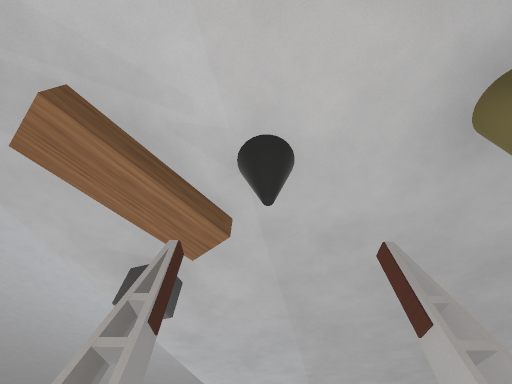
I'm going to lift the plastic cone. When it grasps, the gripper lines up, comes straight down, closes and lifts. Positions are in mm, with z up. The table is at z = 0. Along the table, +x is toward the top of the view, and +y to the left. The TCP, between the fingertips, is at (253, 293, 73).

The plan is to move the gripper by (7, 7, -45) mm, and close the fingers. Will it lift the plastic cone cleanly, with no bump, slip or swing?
Yes.

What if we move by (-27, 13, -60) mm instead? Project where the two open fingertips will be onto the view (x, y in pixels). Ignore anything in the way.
(193, 208) and (315, 209)
